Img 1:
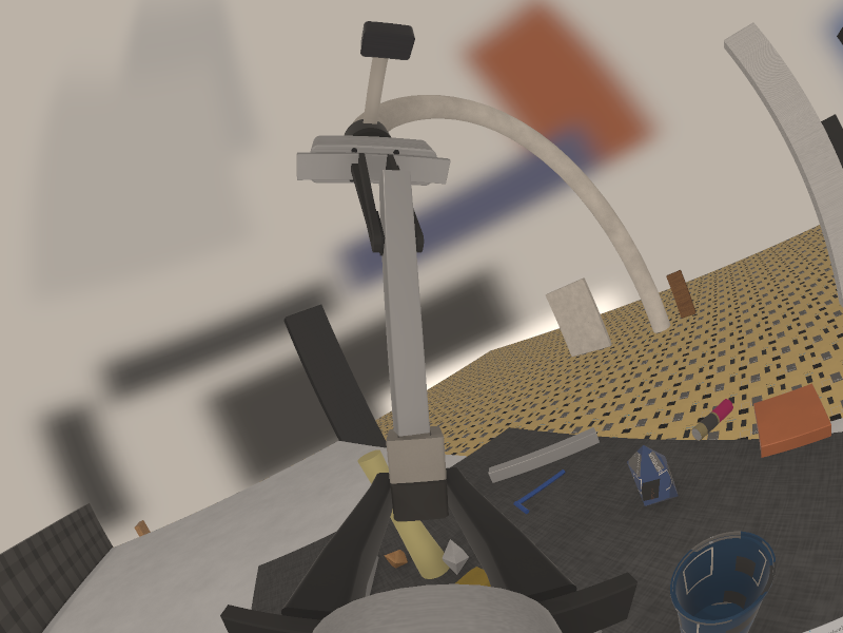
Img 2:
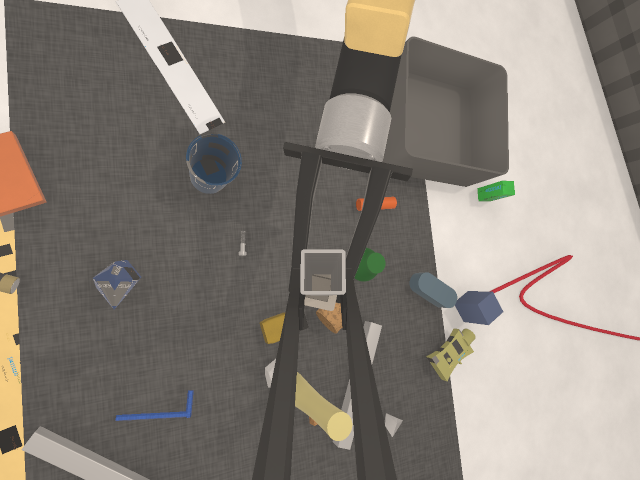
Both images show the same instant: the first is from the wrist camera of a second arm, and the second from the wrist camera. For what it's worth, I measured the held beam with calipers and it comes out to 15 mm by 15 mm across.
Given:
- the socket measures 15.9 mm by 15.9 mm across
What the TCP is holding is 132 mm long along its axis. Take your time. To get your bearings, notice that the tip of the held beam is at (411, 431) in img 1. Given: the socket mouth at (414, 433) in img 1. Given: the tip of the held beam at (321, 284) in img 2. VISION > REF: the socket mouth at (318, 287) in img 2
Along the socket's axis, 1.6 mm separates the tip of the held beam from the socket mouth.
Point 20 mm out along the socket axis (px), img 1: (411, 393)
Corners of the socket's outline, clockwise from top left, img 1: (398, 430), (429, 428), (431, 435), (397, 437)
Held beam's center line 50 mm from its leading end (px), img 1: (403, 328)
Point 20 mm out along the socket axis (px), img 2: (318, 287)
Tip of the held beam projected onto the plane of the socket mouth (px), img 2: (321, 284)
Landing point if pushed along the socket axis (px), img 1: (411, 434)
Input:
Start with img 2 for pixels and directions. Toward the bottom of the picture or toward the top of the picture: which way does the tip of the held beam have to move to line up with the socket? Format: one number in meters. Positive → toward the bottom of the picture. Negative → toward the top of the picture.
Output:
0.0025
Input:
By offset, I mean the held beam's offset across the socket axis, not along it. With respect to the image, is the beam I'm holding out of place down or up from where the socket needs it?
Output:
up
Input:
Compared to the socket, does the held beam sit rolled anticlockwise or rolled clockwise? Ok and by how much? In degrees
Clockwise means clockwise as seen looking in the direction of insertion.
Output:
Anticlockwise, 13 degrees
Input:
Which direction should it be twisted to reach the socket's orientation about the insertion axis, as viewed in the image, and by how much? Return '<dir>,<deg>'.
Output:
clockwise,13
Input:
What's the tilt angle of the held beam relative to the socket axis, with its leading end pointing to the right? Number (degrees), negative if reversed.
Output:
0
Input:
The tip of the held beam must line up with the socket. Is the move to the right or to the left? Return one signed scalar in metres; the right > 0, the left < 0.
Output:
-0.0020
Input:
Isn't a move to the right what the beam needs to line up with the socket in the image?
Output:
No
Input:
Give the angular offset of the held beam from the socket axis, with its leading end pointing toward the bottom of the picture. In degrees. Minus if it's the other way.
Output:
0
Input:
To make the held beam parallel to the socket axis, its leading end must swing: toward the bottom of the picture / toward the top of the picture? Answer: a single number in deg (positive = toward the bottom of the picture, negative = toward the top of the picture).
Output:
0
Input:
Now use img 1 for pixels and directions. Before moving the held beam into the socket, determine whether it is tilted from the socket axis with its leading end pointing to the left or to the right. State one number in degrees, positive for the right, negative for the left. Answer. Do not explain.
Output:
0
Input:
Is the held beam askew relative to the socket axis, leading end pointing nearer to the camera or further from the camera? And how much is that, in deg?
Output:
0 degrees
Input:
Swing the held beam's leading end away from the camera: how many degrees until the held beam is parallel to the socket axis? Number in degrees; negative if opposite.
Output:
0
